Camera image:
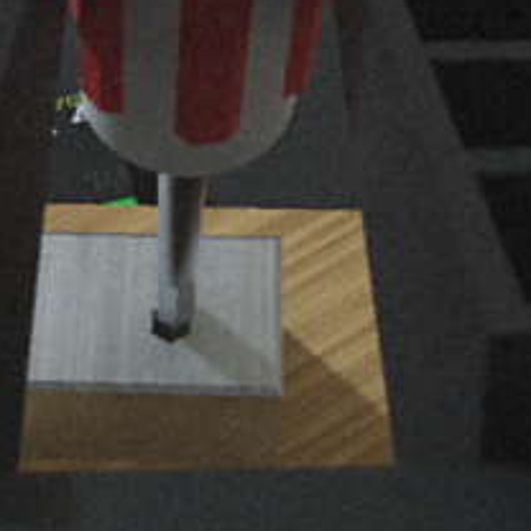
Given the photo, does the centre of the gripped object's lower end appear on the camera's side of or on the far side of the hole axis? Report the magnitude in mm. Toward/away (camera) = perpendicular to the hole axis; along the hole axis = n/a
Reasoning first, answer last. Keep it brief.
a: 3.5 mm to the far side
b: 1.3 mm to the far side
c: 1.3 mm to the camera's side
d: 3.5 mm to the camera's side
Bottom at (174, 309), hole at (170, 322)
Gap along the axis ≈ 0.4 mm
Pushed straight in, it lands at (174, 311)
Its miss has a component of 10.6 px away from the camera
Scale that way ≈ 8.18 px/mm
Offset = 10.6 / 8.18 = 1.3 mm
=> b
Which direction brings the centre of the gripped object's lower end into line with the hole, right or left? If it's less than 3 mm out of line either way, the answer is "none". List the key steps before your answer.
Bottom at (174, 309), hole at (170, 322)
Gap along the axis ≈ 0.4 mm
Pushed straight in, it lands at (174, 311)
Its miss has a component of 4.8 px right
Scale that way ≈ 8.31 px/mm
Offset = 4.8 / 8.31 = 0.6 mm
=> none
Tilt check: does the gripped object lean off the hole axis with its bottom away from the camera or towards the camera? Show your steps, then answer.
If it were straight, the gripped object would be seen about 20° from end-on
It's seen about 27° from end-on
Its back end leans 27 - 20 = 7° away from the camera, so its bottom points towards the camera
=> Towards
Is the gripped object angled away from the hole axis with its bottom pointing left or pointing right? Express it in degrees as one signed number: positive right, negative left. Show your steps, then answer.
Bottom at (174, 309)
50 mm back along its center line: (189, 63)
If it were straight, that would be at (162, 116)
The difference has a component of 31.1 px right
At about 10.54 px/mm, that's 31.1 / 10.54 = 3.0 mm
Its back end leans asin(3.0 / 50) = 3° that way, so its bottom points left
=> -3
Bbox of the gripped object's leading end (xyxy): [156, 291, 193, 328]
